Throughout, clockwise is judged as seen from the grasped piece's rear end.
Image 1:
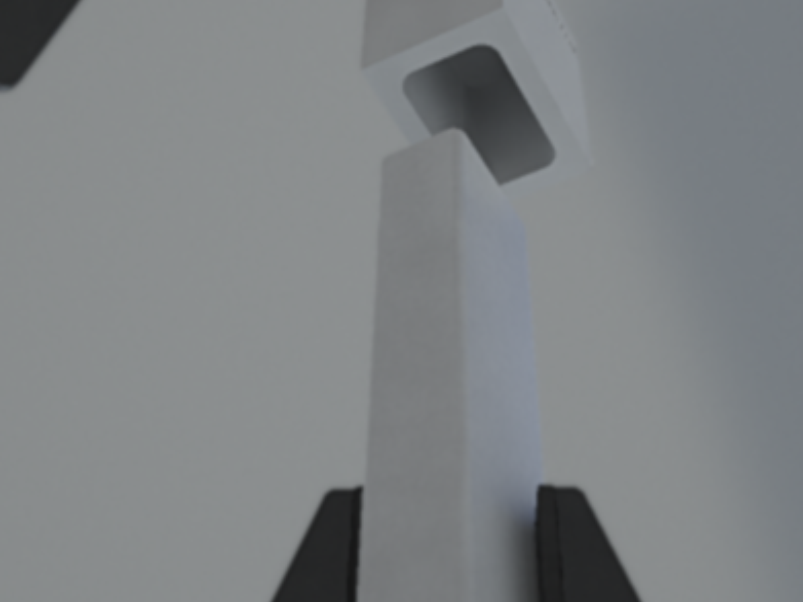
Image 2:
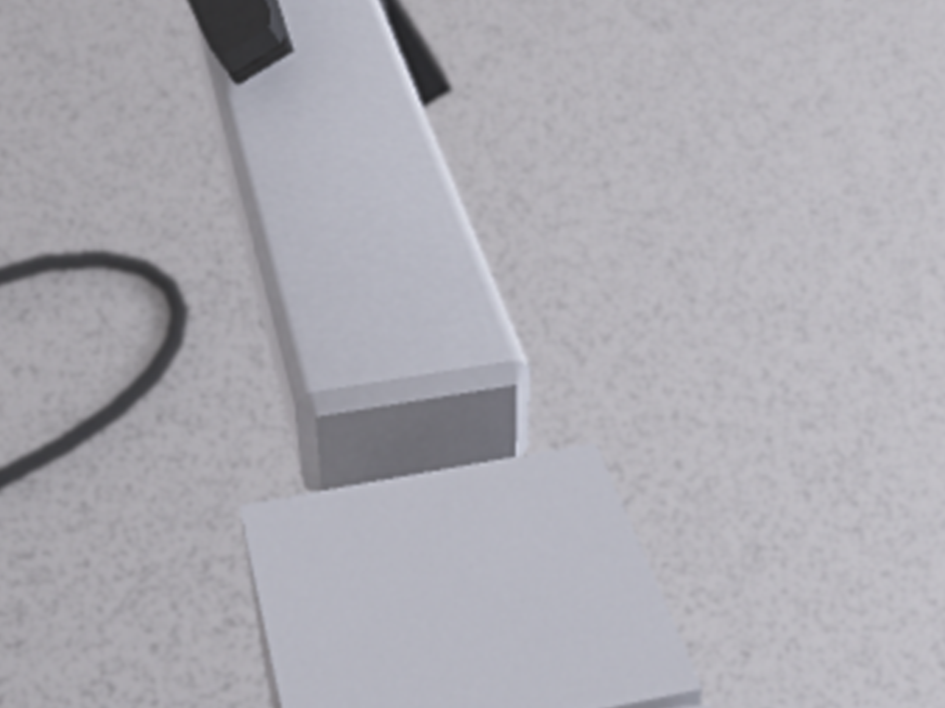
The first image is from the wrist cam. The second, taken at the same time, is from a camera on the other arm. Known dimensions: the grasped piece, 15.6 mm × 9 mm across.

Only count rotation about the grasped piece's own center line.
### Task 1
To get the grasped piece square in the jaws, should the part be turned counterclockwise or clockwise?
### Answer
clockwise
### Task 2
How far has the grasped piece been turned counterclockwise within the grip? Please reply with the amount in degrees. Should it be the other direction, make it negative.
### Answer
27
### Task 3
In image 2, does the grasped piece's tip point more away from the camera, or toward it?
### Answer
toward
